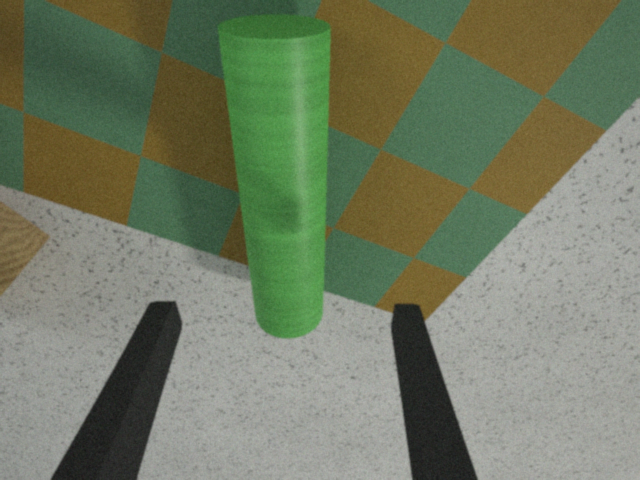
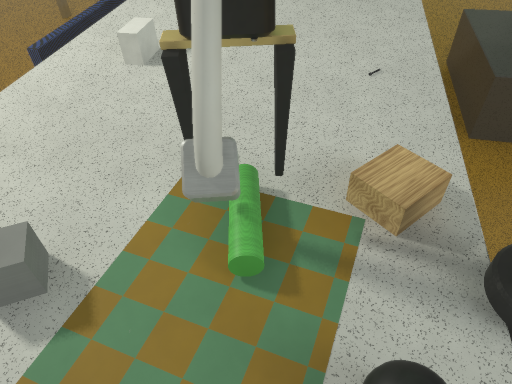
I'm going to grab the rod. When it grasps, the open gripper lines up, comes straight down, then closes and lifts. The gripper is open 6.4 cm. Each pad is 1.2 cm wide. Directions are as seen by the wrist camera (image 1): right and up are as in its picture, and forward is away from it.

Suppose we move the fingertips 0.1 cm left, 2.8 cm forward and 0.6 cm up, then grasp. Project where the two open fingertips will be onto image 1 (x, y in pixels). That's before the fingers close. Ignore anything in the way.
(203, 283) and (376, 284)

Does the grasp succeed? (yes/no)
no

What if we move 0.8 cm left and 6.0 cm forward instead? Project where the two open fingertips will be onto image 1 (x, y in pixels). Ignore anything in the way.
(207, 288) and (350, 289)

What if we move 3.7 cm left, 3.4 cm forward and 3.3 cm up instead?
(111, 211) and (278, 212)
